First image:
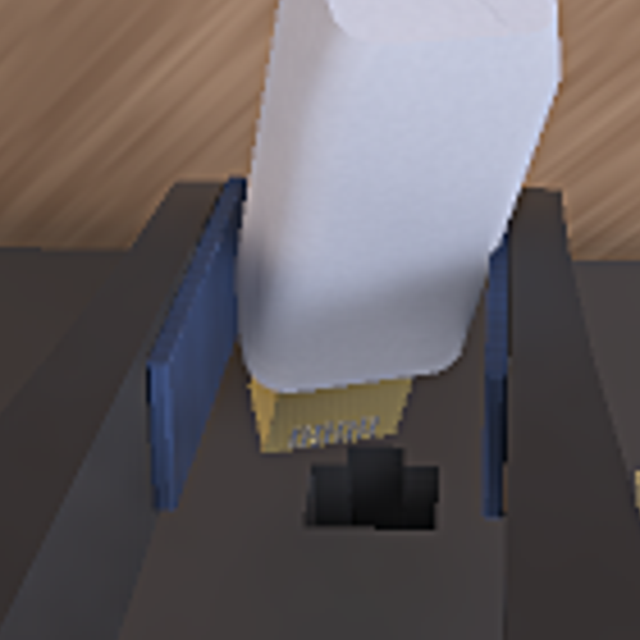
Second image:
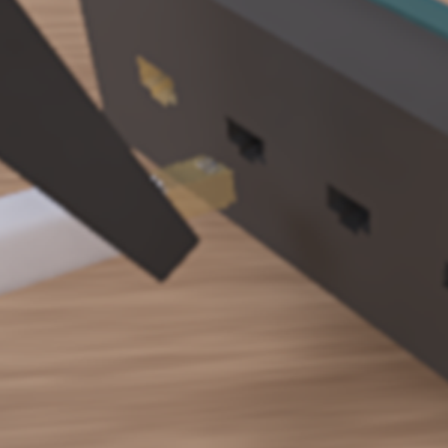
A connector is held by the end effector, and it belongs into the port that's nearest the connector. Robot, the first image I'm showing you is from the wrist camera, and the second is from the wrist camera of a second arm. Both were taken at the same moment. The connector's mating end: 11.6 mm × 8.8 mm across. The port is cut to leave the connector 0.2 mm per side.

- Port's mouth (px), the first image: [372, 496]
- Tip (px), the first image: [321, 411]
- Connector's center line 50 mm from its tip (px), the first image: [421, 35]
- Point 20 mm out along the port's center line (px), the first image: [363, 354]
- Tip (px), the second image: [220, 177]
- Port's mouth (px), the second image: [245, 140]
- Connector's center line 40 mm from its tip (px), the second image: [18, 239]
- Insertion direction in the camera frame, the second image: [0.65, -0.47, 0.60]
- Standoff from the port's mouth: 10 mm
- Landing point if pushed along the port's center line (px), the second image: [259, 154]
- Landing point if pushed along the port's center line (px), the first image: [328, 482]
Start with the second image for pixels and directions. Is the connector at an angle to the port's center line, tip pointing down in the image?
Yes
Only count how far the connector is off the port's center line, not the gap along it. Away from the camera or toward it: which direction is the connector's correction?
Away from the camera.
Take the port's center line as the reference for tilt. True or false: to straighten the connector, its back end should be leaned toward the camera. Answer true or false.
true
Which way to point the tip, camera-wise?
Away from the camera.
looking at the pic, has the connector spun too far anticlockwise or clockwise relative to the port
anticlockwise
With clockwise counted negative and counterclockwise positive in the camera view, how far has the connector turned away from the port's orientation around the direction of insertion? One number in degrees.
+18°
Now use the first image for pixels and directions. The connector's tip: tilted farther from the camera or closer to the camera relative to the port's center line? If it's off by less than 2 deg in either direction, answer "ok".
Farther
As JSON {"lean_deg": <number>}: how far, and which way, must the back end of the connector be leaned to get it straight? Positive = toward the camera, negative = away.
{"lean_deg": -10}
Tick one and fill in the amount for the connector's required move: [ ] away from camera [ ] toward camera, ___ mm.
Toward camera, 2 mm
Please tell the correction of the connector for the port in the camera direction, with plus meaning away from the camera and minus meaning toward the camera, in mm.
-2 mm
